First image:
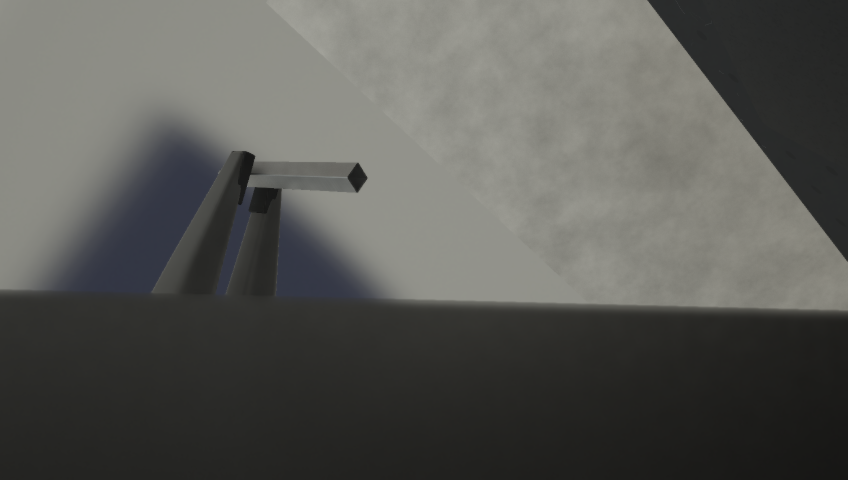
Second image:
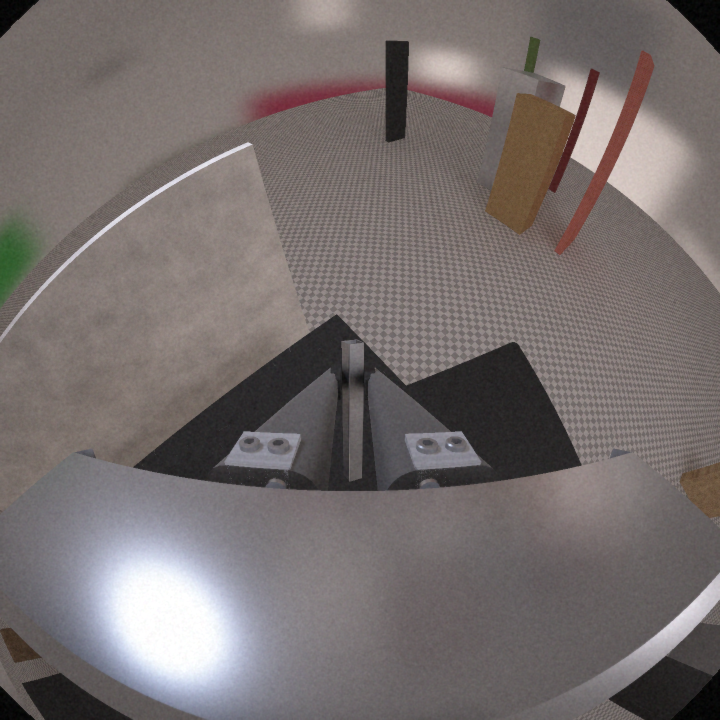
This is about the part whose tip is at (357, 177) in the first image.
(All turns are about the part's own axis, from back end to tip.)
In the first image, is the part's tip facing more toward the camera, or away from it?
toward

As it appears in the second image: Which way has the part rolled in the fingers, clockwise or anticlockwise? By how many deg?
26 deg anticlockwise

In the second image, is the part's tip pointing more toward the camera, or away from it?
away

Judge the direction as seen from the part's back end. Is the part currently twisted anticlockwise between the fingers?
yes

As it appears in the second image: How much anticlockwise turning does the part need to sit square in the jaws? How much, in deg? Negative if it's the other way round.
-26
